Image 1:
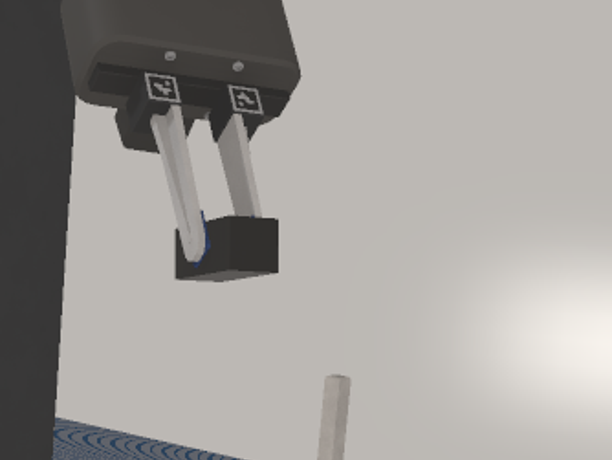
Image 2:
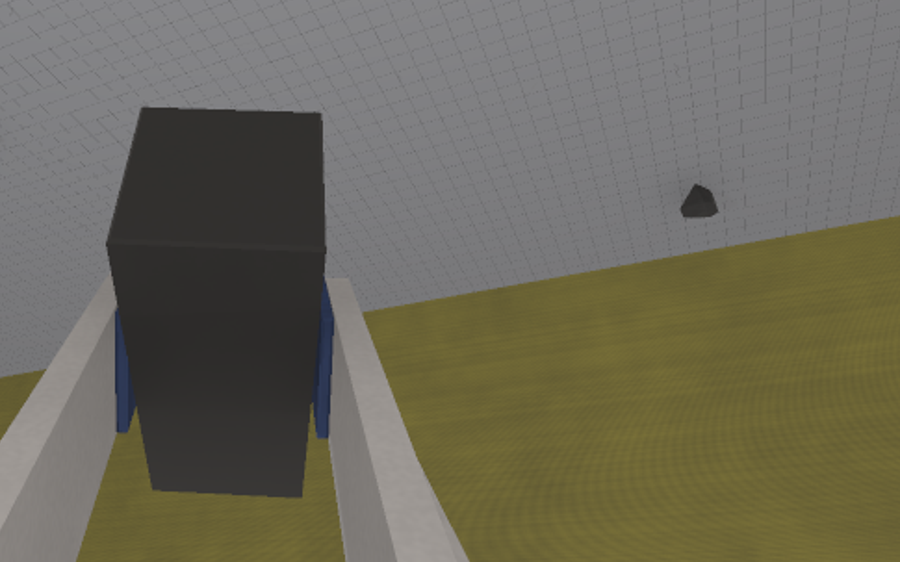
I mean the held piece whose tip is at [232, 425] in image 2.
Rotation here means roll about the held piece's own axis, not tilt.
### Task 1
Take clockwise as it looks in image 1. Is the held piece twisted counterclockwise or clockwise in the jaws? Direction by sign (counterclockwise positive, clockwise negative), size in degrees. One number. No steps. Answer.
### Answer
2
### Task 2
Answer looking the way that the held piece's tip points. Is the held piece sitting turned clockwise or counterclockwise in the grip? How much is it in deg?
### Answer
clockwise, 2°
